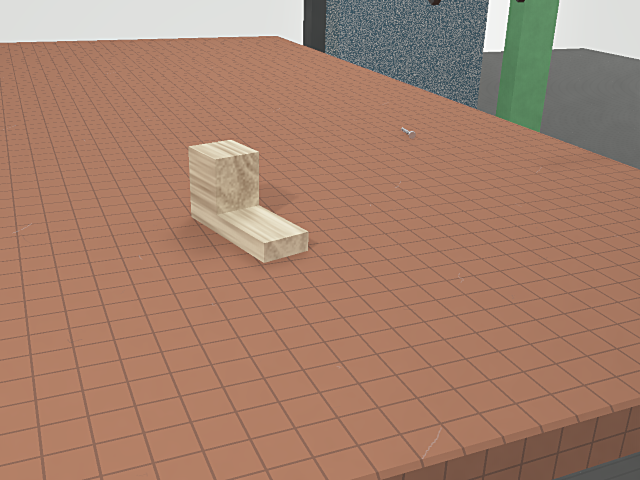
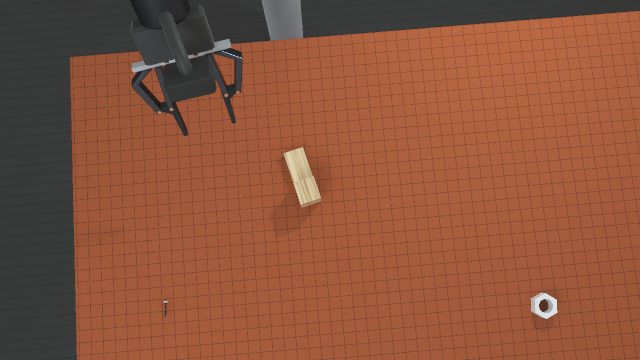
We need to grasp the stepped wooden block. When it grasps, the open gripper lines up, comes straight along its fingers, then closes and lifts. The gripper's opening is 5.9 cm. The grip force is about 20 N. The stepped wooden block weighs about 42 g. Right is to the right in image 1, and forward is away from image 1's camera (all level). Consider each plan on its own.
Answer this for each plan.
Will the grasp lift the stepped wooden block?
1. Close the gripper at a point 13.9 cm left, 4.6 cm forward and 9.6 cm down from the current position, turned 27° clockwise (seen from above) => No
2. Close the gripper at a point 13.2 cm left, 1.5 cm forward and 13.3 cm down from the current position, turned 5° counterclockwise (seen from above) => Yes
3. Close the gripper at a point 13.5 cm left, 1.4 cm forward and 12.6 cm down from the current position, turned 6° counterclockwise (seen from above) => Yes
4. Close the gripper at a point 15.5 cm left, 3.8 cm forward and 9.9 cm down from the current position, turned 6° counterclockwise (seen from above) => Yes
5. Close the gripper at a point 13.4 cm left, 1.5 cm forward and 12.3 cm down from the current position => Yes
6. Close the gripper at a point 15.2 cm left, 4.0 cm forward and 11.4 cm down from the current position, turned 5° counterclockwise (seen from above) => Yes
